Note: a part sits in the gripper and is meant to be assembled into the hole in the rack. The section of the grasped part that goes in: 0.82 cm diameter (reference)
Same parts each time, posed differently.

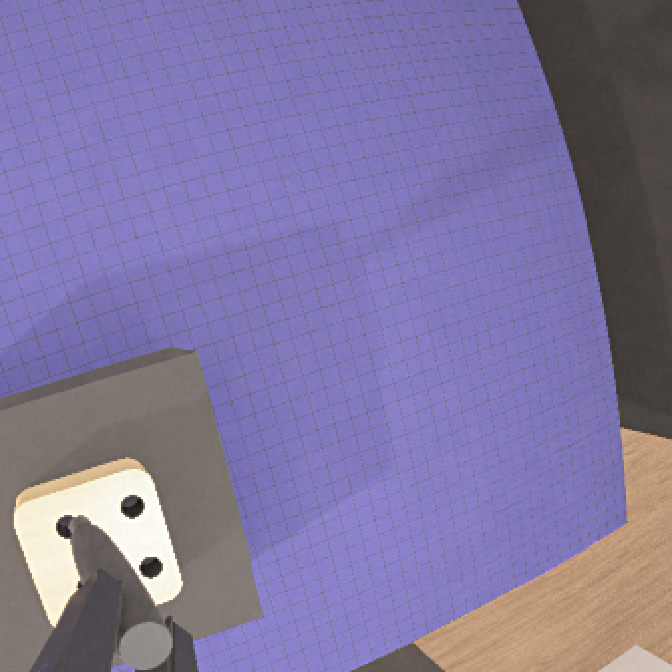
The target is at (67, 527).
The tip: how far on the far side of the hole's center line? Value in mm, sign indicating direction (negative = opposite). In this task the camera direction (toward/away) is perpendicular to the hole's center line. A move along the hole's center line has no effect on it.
-4.1

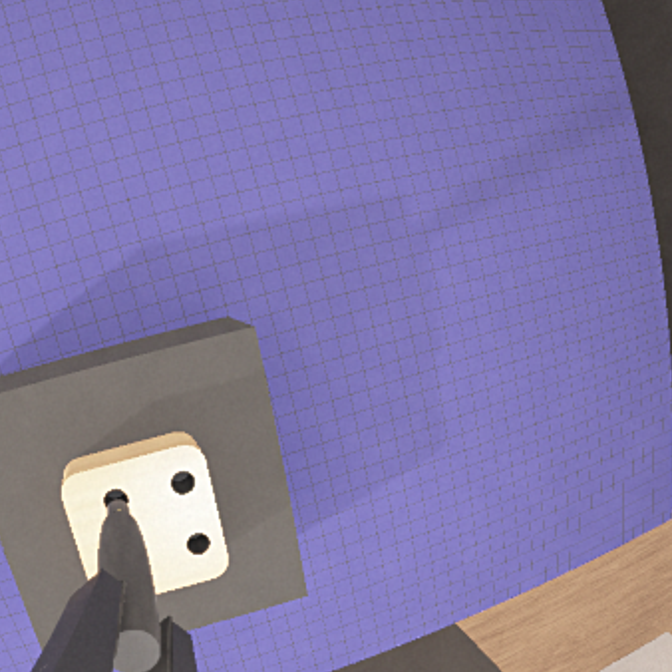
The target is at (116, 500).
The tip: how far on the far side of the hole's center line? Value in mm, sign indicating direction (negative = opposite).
-0.3

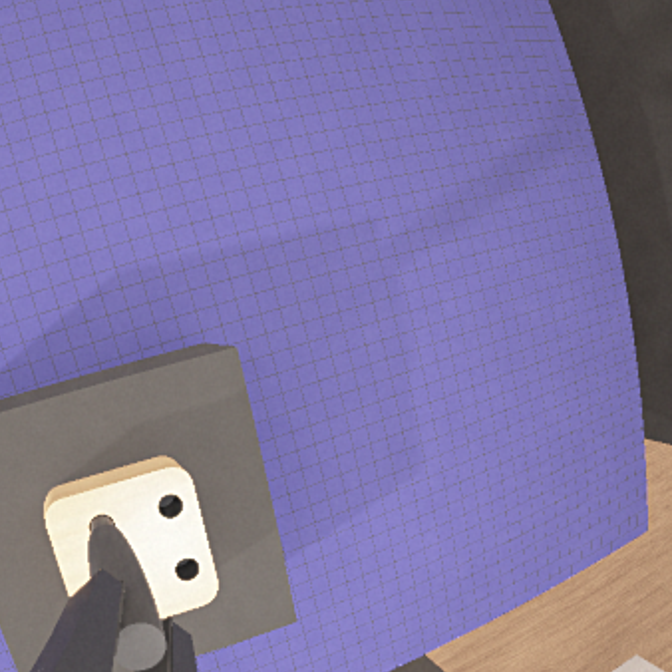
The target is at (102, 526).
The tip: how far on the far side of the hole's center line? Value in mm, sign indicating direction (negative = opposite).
-0.2

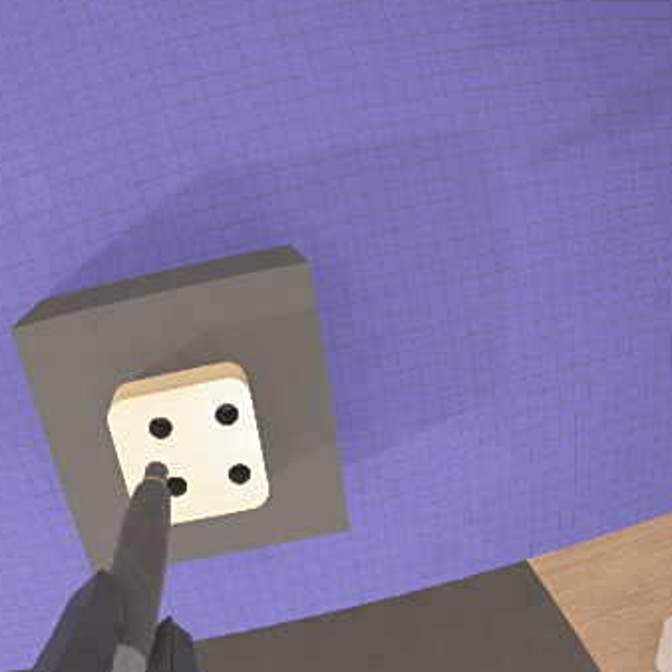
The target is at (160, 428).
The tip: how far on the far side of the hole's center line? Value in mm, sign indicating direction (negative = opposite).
4.2

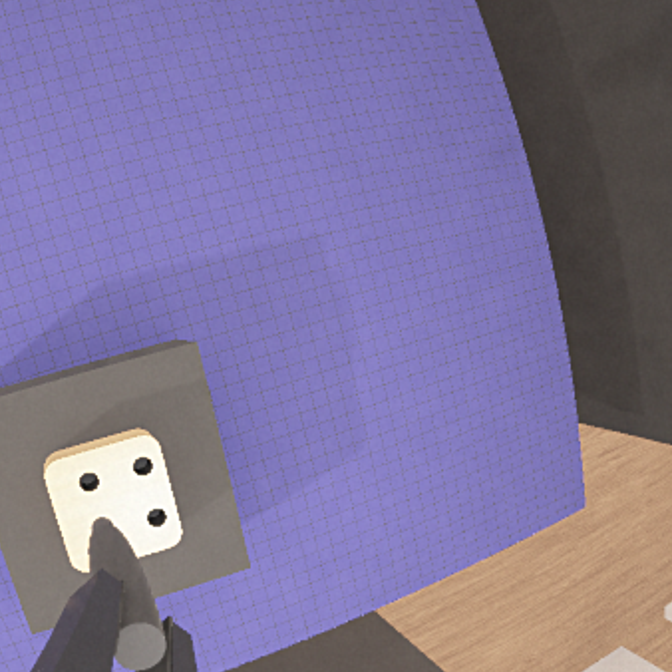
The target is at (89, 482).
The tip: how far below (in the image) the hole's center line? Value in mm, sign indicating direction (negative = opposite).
0.0

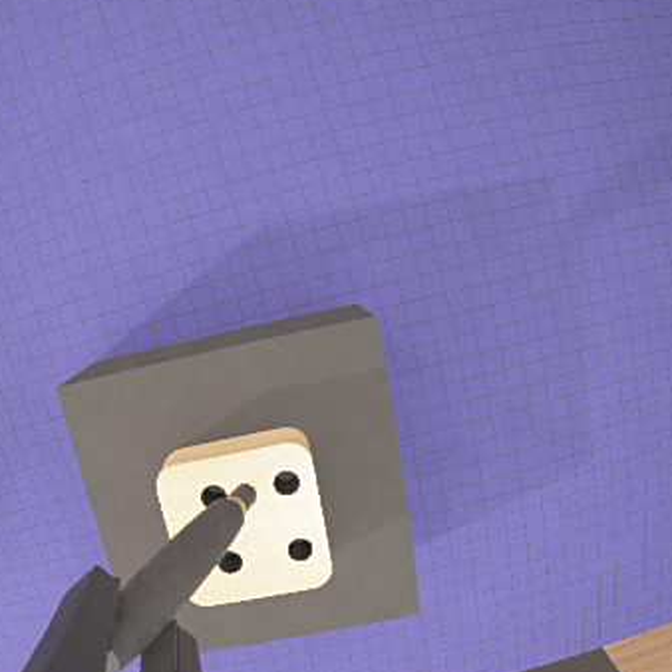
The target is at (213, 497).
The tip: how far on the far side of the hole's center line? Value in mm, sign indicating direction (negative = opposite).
-4.7

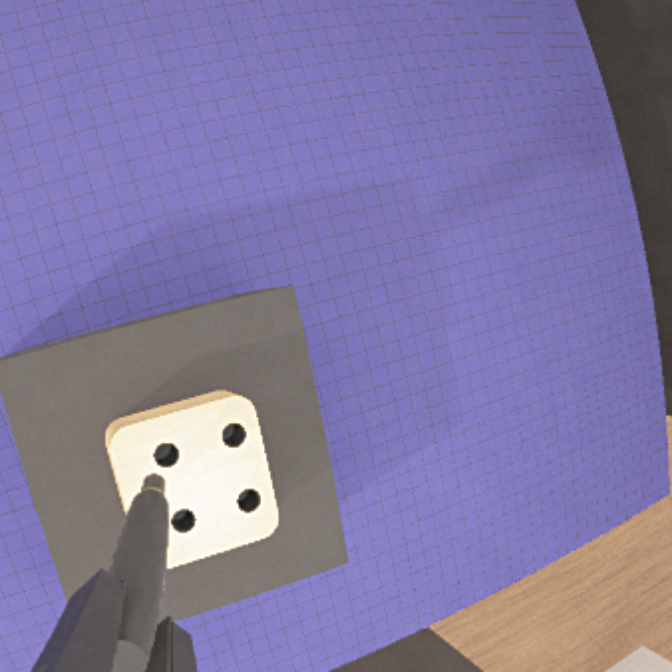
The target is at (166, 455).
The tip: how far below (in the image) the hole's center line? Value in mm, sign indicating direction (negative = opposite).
8.4

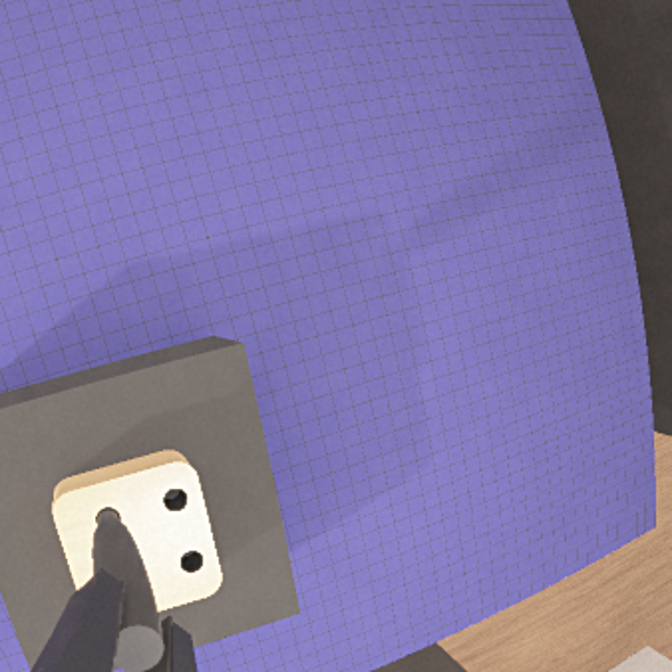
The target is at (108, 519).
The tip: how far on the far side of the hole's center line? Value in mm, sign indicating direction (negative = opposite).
-1.6
